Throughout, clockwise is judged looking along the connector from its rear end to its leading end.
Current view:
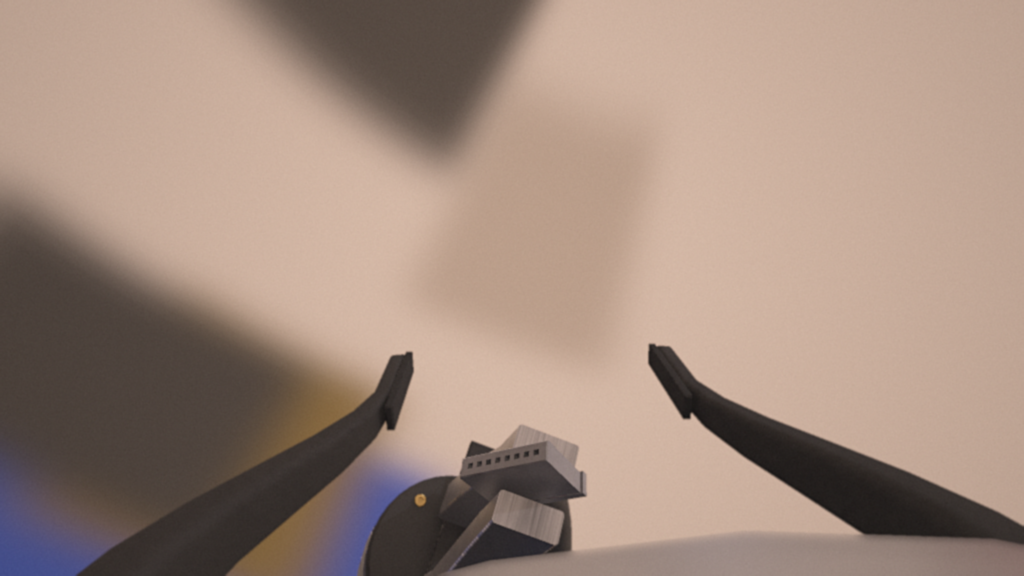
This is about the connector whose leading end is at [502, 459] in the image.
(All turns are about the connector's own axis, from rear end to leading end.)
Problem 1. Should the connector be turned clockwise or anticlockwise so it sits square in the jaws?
Anticlockwise

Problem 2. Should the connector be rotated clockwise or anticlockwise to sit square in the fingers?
Anticlockwise
